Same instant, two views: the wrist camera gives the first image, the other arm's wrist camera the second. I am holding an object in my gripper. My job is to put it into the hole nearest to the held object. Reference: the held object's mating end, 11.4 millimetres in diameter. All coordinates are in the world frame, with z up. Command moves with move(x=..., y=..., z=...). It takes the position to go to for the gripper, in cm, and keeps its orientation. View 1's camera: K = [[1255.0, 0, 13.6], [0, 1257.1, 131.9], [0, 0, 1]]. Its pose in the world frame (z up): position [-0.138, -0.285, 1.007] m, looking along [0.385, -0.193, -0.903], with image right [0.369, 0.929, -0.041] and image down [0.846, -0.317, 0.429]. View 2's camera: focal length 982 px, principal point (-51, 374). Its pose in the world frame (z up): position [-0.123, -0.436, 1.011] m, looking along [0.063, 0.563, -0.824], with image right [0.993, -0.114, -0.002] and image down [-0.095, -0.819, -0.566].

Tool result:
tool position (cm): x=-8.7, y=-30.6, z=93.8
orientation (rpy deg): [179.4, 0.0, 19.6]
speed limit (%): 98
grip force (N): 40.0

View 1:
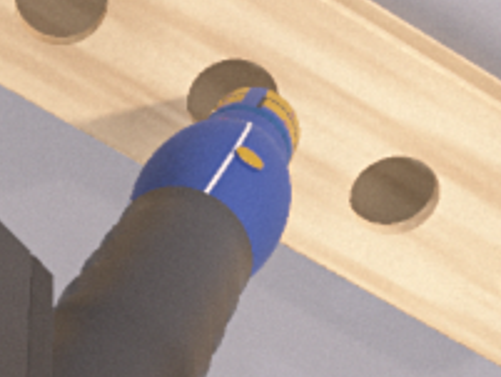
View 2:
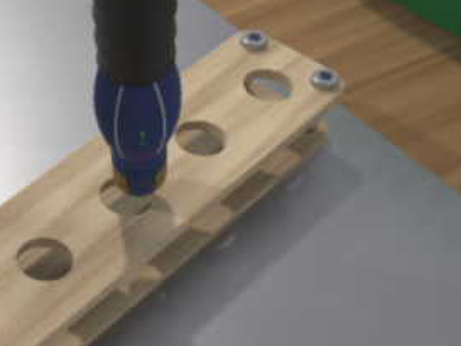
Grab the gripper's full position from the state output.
x=-8.7, y=-30.6, z=93.8
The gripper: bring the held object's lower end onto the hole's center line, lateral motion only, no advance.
move(x=-9.0, y=-30.8, z=93.8)
